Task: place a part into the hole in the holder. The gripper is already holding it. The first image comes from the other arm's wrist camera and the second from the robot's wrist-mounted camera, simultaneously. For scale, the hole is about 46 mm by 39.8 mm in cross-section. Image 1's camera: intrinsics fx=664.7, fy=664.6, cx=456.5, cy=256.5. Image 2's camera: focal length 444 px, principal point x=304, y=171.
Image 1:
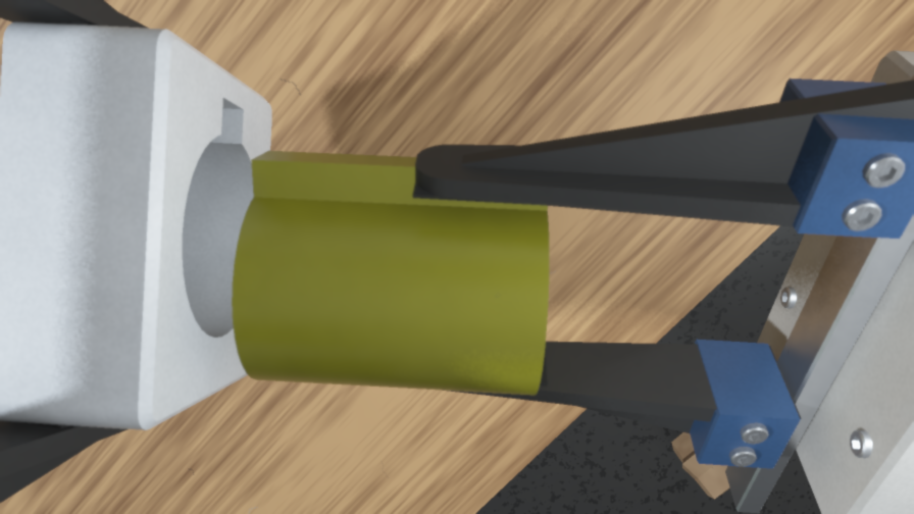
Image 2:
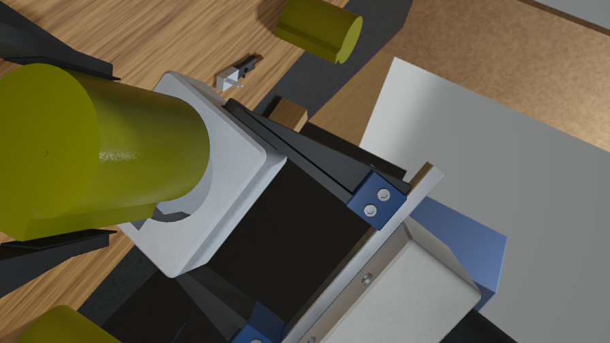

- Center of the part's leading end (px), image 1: x=267, y=282
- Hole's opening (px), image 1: x=226, y=236
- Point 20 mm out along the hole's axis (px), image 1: x=327, y=242
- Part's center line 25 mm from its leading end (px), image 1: x=391, y=288
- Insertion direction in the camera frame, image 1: [-1.00, -0.06, 0.03]
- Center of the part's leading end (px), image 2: x=162, y=148
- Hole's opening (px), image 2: x=166, y=170
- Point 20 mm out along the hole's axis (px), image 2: x=132, y=171
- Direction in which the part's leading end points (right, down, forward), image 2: [0.27, -0.02, 0.96]
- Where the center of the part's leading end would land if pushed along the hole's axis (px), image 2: x=173, y=149
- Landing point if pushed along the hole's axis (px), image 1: x=229, y=279
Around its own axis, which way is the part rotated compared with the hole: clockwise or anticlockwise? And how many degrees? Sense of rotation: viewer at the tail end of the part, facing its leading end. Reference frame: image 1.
18° anticlockwise
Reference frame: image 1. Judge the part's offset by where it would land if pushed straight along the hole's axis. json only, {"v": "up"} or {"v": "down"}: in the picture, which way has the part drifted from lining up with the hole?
{"v": "down"}
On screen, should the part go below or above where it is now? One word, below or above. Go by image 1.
above
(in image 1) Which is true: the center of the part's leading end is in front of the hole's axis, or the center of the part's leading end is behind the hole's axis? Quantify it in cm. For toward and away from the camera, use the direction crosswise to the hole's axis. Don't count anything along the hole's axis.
0.3 cm behind
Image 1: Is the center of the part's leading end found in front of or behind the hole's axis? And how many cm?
0.3 cm behind
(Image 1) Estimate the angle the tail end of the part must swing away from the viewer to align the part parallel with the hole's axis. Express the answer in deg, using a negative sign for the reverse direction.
0
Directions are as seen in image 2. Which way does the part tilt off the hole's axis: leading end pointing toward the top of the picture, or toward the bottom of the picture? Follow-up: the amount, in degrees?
0°
